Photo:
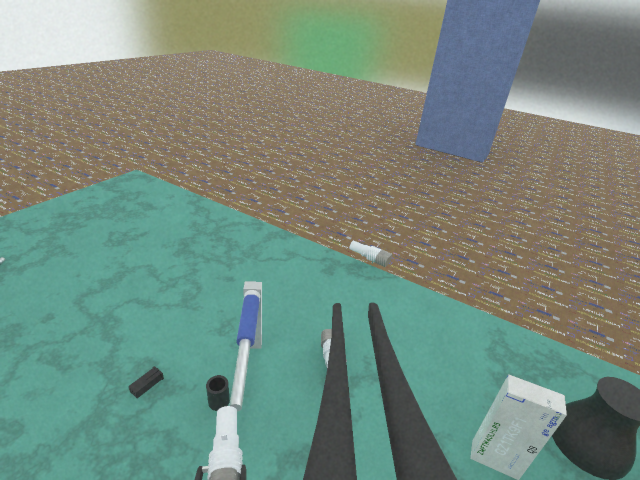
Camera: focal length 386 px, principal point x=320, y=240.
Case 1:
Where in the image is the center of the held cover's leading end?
x=227, y=411
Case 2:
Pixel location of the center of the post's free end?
x=235, y=407
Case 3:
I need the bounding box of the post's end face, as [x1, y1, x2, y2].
[229, 404, 241, 411]
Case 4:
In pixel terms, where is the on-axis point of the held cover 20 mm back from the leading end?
x=226, y=439
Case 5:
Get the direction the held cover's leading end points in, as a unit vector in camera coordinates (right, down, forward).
[-0.17, -0.55, 0.82]
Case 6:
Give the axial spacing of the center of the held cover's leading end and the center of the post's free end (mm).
1.7 mm
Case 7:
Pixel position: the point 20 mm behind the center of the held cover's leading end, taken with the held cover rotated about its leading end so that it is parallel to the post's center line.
x=222, y=440
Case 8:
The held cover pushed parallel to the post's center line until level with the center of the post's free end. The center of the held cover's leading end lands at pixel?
x=227, y=409
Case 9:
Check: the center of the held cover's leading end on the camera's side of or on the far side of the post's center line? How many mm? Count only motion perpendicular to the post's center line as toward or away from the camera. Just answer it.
far side, 2.9 mm
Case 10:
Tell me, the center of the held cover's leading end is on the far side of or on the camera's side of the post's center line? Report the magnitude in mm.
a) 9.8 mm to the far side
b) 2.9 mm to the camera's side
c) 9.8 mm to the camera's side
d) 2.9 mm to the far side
d
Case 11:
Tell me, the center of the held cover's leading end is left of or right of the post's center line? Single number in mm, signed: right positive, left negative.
-5.2
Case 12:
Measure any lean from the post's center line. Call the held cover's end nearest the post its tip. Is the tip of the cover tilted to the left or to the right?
The tip is tilted to the left.
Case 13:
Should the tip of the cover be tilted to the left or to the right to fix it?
The tip should be tilted to the right.
